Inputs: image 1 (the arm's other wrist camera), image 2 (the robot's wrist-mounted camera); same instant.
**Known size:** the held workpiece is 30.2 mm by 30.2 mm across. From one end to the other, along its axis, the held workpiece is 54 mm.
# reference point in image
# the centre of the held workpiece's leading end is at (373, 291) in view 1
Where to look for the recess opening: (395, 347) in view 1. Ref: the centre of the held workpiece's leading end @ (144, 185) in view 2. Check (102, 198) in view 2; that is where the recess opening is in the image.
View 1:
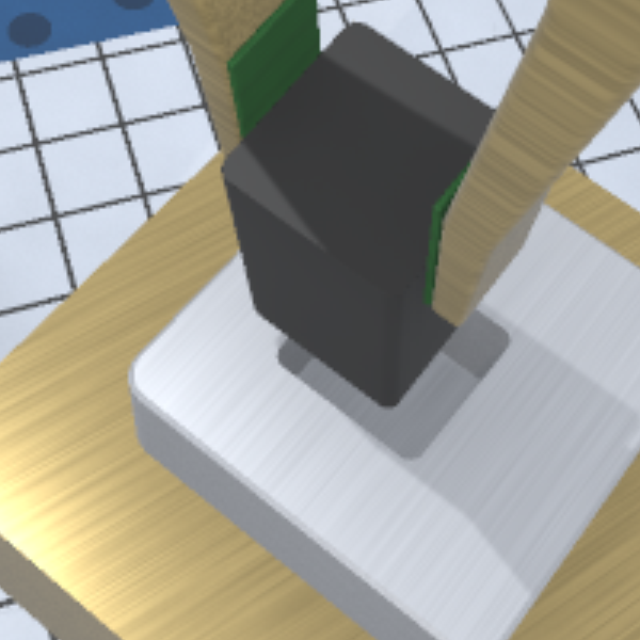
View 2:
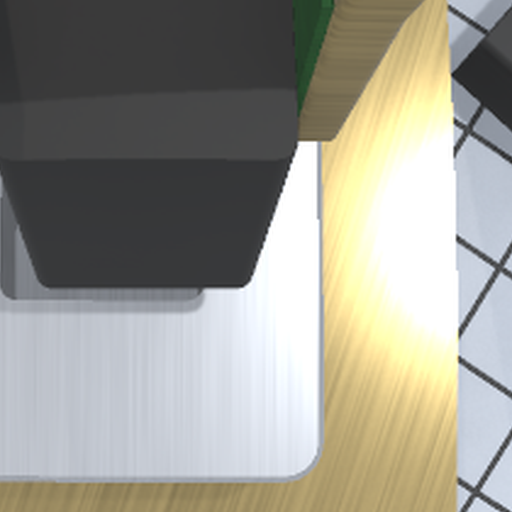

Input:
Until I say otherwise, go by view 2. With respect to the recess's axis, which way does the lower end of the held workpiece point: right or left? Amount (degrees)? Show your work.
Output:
Lower end at (144, 185)
50 mm back along its center line: (143, 35)
If it were straight, that would be at (144, 106)
The difference has a component of 0.7 px left
At about 9.76 px/mm, that's 0.7 / 9.76 = 0.1 mm
Its top leans asin(0.1 / 50) = 0° that way
Answer: 0°

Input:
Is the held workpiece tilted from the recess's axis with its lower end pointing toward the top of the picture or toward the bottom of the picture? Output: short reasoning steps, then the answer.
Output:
Lower end at (144, 185)
50 mm back along its center line: (143, 35)
If it were straight, that would be at (144, 106)
The difference has a component of 72.1 px toward the top of the picture
At about 9.4 px/mm, that's 72.1 / 9.4 = 7.7 mm
Its top leans asin(7.7 / 50) = 9° that way, so its lower end points toward the bottom of the picture
Answer: Down

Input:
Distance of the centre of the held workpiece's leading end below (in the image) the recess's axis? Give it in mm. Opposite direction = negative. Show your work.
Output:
Lower end at (144, 185), recess at (102, 198)
Gap along the axis ≈ 13.4 mm
Pushed straight in, it lands at (144, 199)
Its miss has a component of 0.7 px toward the bottom of the picture
Scale that way ≈ 6.48 px/mm
Offset = 0.7 / 6.48 = 0.1 mm
Answer: 0.1

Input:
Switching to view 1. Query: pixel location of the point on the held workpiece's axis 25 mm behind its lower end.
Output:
(373, 235)

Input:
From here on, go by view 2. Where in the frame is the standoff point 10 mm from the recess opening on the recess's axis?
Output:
(99, 188)

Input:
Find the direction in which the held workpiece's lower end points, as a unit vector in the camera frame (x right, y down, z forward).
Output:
[0.00, 0.23, 0.97]

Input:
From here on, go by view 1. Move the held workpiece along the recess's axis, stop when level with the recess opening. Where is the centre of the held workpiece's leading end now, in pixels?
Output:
(366, 325)
